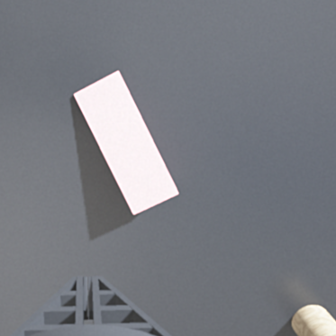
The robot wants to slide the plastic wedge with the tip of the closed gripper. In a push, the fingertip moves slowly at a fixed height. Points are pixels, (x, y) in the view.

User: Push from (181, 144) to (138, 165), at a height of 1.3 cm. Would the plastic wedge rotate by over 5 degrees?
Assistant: Yes.
